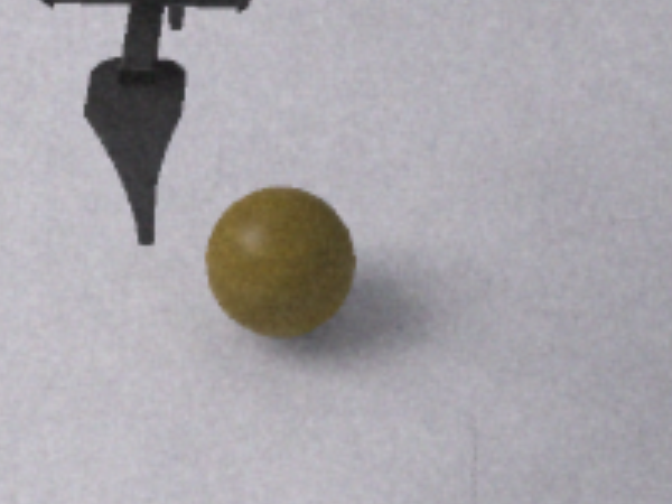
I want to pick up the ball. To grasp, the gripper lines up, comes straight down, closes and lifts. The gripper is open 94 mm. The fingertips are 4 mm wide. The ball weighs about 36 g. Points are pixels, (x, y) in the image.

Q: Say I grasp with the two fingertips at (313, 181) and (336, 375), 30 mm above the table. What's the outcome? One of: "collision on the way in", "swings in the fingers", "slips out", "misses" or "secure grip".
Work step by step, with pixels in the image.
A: Way in: clear.
The fingers overlap it by 16 mm from their tips.
They meet a corner or a slope.
That's too steep for friction to hold.
Answer: slips out
